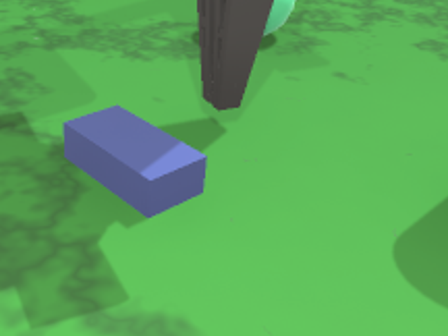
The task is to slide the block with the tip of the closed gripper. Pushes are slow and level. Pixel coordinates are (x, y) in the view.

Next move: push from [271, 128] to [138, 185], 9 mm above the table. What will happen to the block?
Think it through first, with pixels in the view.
In the view, it goes mostly left.
The center of mass is at [131, 156]. Projected to the push's height, it's at [131, 150].
The push's line passes below the center of mass.
Pushing left, below the center of mass, turns it clockwise.
Answer: It slides, and turns clockwise by about 50° (seen from above).
